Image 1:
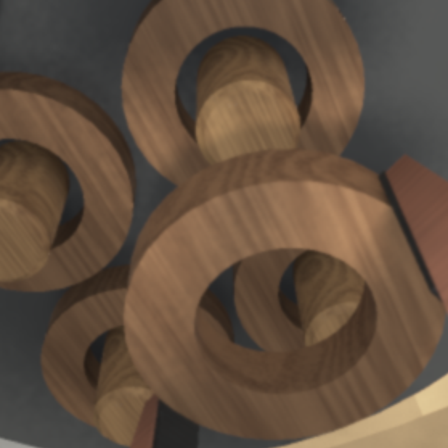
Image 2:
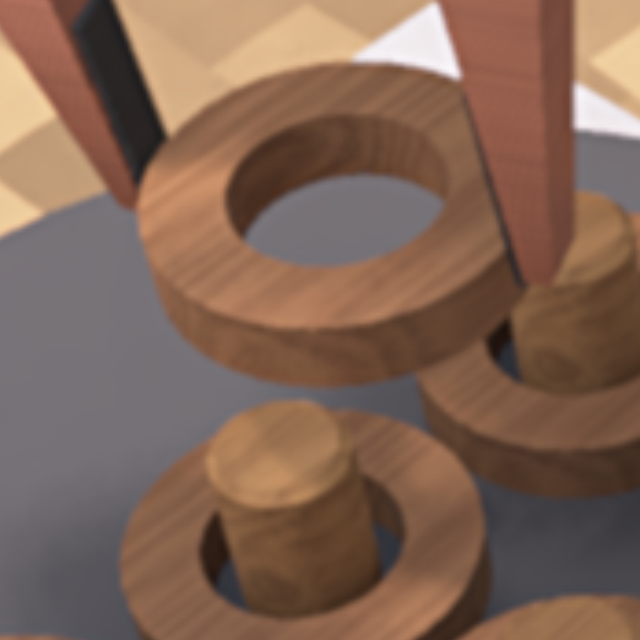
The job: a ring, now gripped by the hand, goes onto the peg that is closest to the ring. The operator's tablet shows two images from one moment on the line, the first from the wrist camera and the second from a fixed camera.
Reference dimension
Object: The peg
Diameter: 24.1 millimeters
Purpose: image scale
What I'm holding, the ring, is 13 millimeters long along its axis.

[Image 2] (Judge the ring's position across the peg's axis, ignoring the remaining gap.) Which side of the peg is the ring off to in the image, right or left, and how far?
Right, 18.6 mm
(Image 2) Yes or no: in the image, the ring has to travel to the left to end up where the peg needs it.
Yes
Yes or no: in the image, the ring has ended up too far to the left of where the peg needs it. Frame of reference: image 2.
No
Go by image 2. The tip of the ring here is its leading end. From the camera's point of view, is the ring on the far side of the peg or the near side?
The far side
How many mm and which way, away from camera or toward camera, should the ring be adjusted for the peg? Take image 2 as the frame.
7.6 mm toward the camera.
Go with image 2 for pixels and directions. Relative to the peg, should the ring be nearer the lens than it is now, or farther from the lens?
Nearer
